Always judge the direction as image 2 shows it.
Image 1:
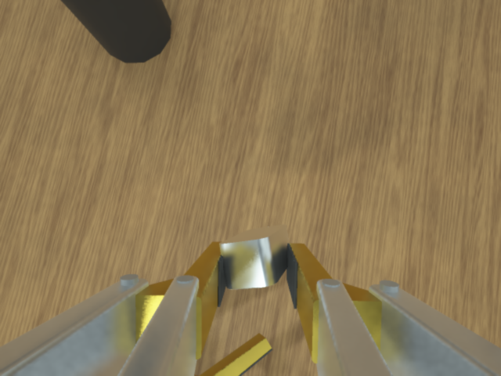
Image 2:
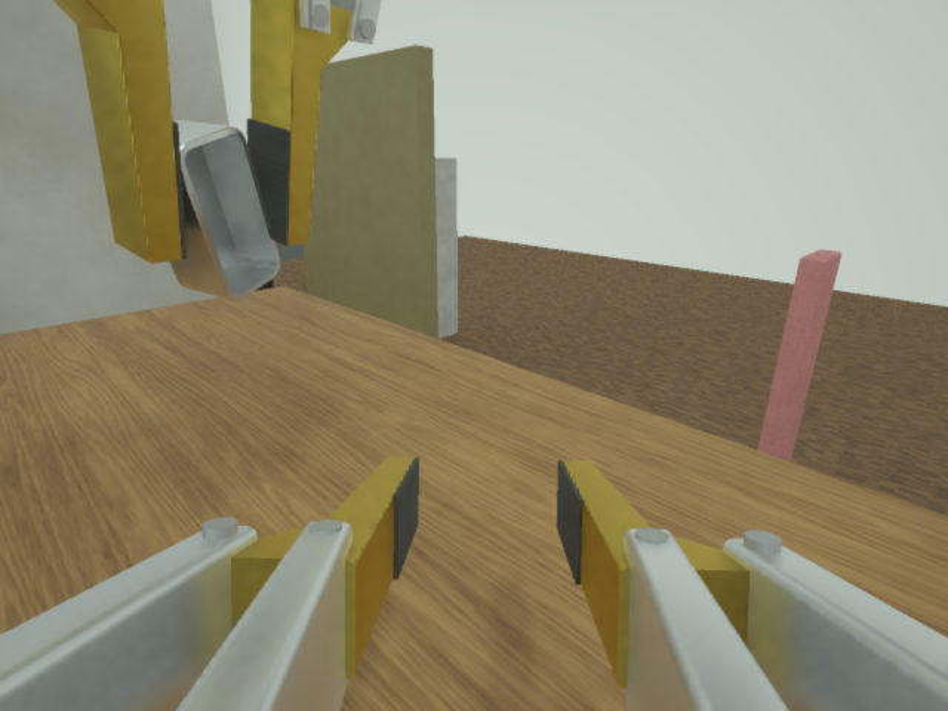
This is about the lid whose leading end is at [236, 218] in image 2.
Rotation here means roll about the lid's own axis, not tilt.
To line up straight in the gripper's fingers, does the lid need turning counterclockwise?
No
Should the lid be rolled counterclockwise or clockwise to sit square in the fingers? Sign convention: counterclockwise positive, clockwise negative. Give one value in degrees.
-17
